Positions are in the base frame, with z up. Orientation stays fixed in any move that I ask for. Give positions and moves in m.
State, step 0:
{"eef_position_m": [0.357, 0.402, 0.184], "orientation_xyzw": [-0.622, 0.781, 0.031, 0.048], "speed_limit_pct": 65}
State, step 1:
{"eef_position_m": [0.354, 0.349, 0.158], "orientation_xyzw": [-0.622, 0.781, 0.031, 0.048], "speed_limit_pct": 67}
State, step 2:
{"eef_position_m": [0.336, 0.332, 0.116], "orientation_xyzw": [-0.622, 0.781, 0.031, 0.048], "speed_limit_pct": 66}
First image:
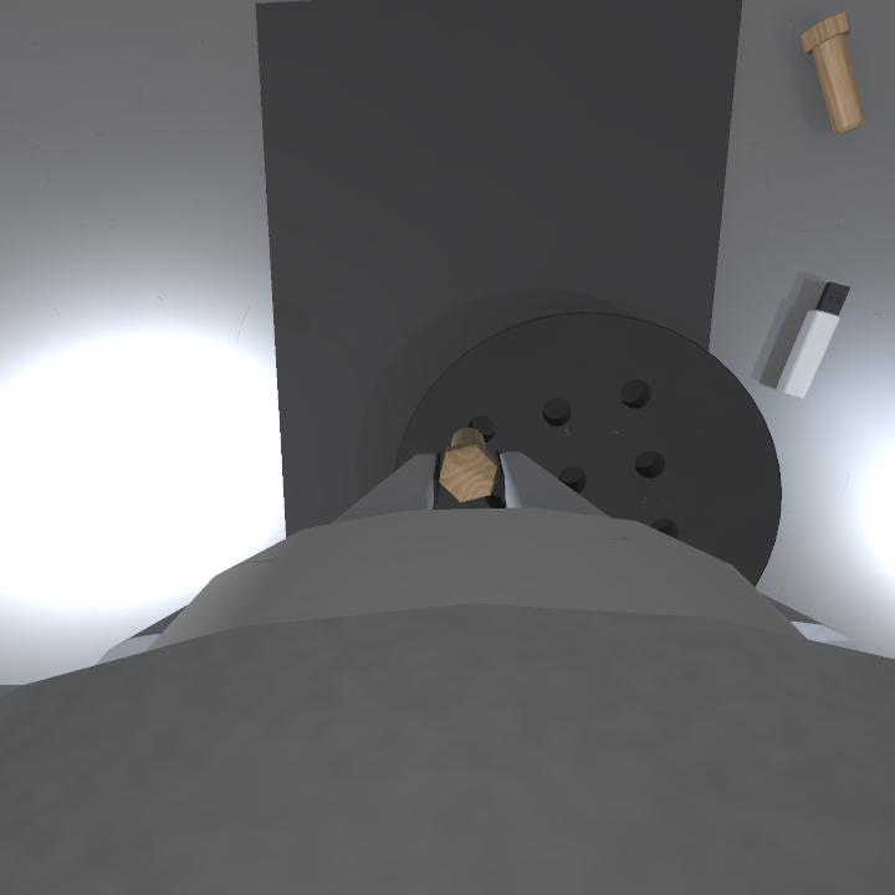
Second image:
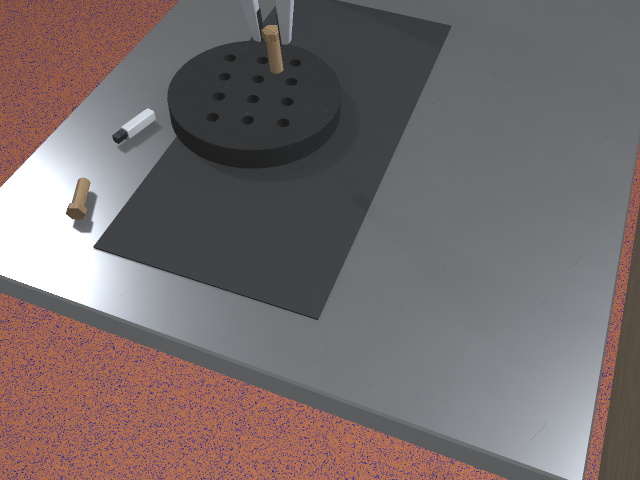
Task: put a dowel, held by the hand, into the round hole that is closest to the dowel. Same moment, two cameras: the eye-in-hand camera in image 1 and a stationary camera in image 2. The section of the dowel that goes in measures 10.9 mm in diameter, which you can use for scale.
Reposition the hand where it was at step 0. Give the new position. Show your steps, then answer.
Now at [0.336, 0.332, 0.116]
Move by [0.021, 0.070, 0.068]
x: 0.336 + 0.021 = 0.357
y: 0.332 + 0.070 = 0.402
z: 0.116 + 0.068 = 0.184
Answer: [0.357, 0.402, 0.184]
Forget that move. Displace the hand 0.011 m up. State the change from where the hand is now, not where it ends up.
[0.000, 0.000, 0.011]
